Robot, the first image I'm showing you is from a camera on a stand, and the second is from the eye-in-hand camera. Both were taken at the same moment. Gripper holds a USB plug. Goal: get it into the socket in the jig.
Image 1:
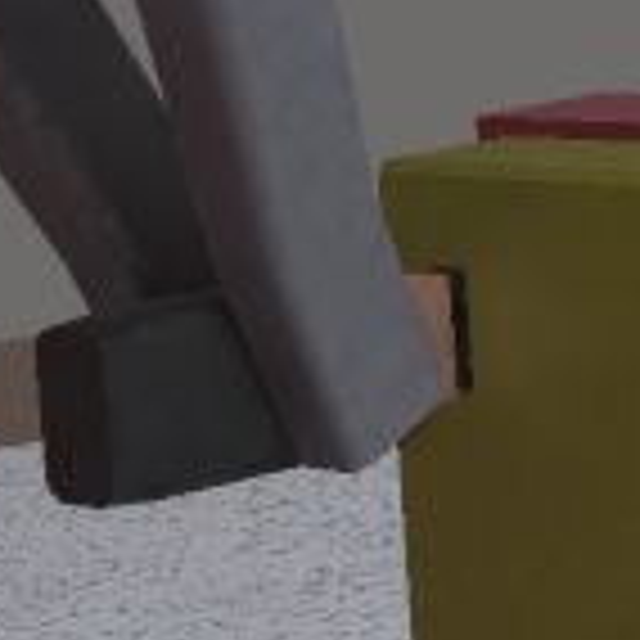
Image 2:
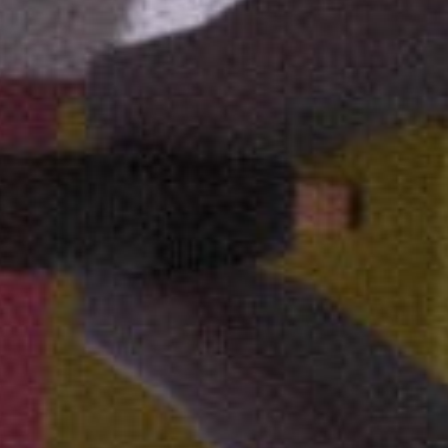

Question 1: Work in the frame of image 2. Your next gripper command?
It's lined up and straight, so slide it straight in.
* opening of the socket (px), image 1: (451, 331)
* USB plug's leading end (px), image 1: (437, 336)
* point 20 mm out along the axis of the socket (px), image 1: (298, 365)
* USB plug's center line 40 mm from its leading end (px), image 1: (123, 407)
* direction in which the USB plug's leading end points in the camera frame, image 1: [0.74, -0.16, 0.65]
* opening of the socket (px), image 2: (311, 200)
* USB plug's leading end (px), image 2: (299, 200)
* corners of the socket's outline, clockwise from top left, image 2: (263, 172), (363, 180), (361, 230), (261, 219)
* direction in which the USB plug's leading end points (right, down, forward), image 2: [0.65, 0.04, 0.76]
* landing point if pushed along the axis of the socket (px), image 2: (309, 200)
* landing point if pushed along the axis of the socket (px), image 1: (451, 333)
